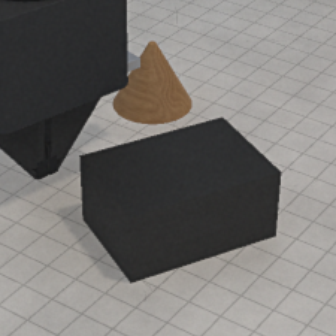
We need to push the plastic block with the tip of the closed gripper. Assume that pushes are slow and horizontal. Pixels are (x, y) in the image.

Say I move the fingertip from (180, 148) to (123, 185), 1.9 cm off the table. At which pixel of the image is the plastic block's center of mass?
(178, 196)

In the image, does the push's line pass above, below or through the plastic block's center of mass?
Above it

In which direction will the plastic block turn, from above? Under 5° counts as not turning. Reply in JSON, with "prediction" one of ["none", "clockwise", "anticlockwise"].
{"prediction": "anticlockwise"}
